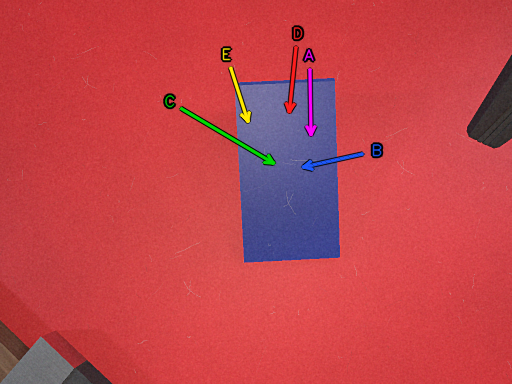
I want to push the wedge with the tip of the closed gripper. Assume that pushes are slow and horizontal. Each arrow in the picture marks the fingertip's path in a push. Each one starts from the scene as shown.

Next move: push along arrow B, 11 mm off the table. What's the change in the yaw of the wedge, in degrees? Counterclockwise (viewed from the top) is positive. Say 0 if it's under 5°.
-14

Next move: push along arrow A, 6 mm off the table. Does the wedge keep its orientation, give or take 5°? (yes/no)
no
